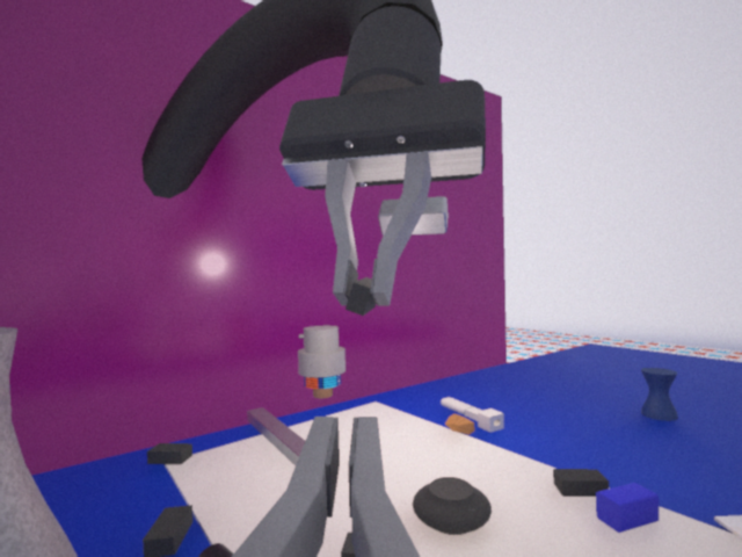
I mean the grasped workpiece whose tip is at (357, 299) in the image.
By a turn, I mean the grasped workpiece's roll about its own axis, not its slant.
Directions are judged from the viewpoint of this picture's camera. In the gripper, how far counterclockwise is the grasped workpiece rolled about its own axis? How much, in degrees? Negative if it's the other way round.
-20

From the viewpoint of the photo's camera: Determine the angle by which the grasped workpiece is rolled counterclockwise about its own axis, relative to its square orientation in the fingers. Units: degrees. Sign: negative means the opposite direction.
-20

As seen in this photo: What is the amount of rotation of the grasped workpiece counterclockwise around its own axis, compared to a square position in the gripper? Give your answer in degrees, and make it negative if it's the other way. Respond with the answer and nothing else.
-20

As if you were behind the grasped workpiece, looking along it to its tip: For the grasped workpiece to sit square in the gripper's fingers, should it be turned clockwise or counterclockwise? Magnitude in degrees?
20° clockwise
